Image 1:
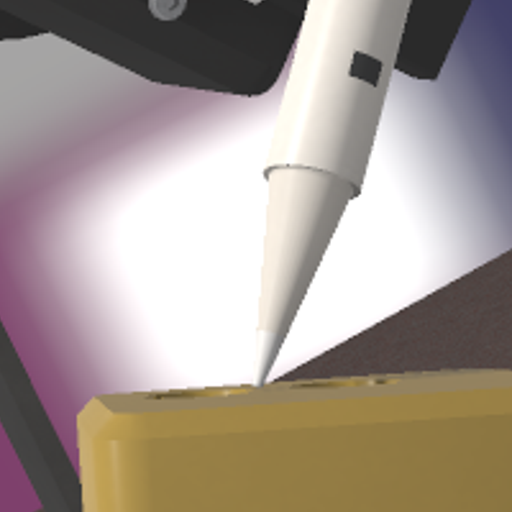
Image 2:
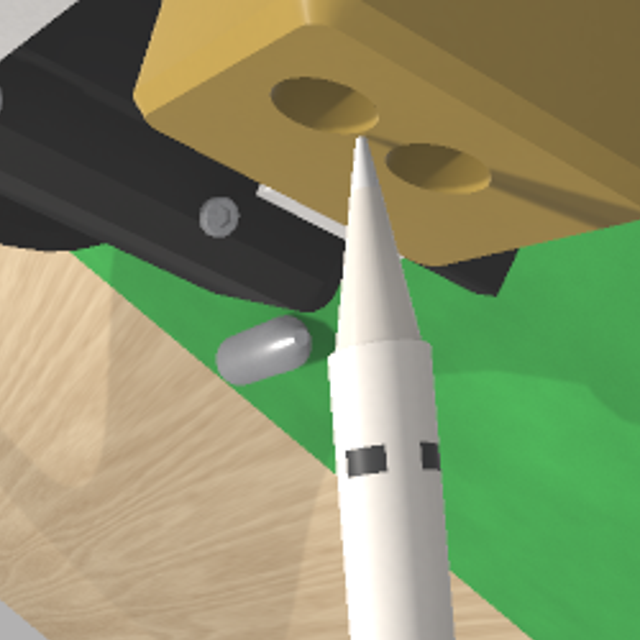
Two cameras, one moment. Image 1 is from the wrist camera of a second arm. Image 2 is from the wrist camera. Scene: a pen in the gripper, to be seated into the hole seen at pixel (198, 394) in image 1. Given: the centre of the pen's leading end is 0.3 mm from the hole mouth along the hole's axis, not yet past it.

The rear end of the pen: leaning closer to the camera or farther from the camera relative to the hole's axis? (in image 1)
Farther
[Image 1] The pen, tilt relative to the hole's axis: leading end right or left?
Left
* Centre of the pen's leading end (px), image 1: [257, 386]
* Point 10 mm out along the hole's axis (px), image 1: [189, 261]
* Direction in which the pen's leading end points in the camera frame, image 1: [-0.28, 0.96, -0.10]
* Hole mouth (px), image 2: [324, 106]
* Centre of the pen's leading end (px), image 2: [361, 138]
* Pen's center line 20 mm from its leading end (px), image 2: [382, 403]
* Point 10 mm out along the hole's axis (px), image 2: [283, 236]
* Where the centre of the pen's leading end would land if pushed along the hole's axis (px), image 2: [362, 134]
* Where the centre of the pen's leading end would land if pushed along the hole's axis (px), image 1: [257, 390]
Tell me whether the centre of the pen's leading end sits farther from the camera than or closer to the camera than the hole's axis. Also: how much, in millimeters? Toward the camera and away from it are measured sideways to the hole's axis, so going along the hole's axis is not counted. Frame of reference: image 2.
2.9 mm farther
